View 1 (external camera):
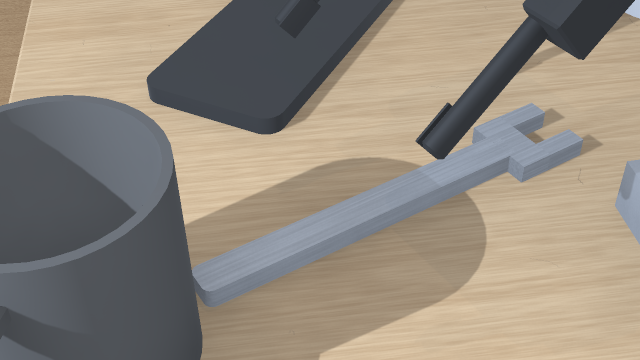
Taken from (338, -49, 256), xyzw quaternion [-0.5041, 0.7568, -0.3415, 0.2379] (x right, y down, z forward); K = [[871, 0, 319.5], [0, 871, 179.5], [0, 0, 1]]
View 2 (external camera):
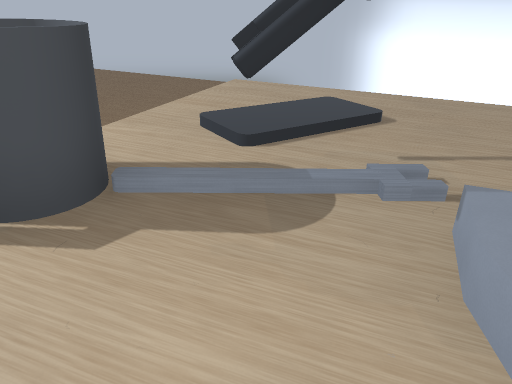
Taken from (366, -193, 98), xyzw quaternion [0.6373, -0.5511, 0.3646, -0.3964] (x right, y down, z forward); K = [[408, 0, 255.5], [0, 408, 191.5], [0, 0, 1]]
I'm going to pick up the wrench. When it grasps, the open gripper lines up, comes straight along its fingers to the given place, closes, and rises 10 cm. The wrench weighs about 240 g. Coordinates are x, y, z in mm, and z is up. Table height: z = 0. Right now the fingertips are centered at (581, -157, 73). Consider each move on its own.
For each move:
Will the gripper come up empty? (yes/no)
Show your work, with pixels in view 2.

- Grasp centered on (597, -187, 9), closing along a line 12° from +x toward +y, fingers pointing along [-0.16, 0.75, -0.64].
Open fingertips: (281, 143) and (305, 198)
Their height above the table: 9 mm
Way in: clear.
The fingers overlap it by 7 mm from their tips.
Width at the pads: 15 mm
Once gripped, the pads press on it head-on.
Weight: about 240 g
Center of mass: (291, 180)
The pads can hold that.
Answer: no

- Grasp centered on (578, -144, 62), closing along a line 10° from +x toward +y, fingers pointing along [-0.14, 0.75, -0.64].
Open fingertips: (215, 65) and (207, 94)
Their height above the table: 62 mm
Way in: clear.
Between the pads: nothing. They close 64 mm to the side of it.
Answer: yes

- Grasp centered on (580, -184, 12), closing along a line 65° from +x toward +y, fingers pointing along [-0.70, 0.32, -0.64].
Open fingertips: (220, 155) and (358, 189)
Their height above the table: 12 mm
Way in: clear.
The fingers overlap it by 2 mm from their tips.
They meet a corner or a slope.
That's too steep for friction to hold.
Answer: yes

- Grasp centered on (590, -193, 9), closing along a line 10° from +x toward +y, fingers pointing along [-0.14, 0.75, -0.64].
Open fingertips: (290, 146) and (312, 203)
Their height above the table: 9 mm
Way in: clear.
The fingers overlap it by 6 mm from their tips.
Width at the pads: 15 mm
Once gripped, the pads press on it head-on.
Weight: about 240 g
Center of mass: (291, 180)
The pads can hold that.
Answer: no

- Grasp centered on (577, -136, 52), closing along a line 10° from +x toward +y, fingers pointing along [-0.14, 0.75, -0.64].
Open fingertips: (203, 83) and (190, 119)
Their height above the table: 52 mm
Way in: clear.
Between the pads: nothing. They close 50 mm to the side of it.
Answer: yes
